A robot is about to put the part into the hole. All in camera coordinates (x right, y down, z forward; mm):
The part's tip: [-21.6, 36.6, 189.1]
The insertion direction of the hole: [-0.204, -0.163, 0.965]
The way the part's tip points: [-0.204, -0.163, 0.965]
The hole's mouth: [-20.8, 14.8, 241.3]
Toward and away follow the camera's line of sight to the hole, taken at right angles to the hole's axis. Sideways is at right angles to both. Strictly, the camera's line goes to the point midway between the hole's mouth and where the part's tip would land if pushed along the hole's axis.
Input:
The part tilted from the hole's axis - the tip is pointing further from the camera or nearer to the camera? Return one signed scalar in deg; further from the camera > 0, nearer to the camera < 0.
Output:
0.0
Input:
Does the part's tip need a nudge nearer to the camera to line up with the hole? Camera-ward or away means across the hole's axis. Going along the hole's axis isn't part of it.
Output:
yes
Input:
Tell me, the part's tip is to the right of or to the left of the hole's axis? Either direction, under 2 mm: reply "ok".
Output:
left
